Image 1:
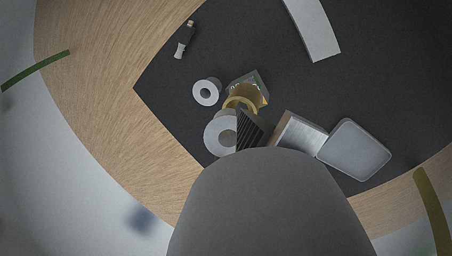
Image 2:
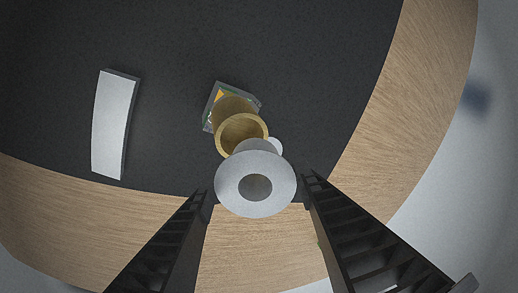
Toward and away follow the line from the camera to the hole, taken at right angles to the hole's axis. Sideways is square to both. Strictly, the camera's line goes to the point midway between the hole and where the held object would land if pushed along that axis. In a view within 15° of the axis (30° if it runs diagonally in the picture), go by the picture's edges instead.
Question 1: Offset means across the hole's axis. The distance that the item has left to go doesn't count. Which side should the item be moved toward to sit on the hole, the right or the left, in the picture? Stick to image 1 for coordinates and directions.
right

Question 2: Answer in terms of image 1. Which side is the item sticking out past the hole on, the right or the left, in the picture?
left

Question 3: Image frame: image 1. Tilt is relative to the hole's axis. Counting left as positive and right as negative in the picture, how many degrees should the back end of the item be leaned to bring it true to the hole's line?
12°

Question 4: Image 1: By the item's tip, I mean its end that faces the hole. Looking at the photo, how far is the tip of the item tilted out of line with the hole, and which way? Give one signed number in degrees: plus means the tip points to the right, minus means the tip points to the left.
-12°

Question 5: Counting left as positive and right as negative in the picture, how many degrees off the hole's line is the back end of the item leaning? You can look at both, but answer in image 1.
-12°

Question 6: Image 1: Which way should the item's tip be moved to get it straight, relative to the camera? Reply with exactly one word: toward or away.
toward

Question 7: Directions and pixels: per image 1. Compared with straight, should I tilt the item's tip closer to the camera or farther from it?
Closer to the camera.

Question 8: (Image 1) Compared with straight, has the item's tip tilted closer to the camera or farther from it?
Farther from the camera.

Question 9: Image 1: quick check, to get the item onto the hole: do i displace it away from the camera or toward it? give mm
toward the camera, 3 mm
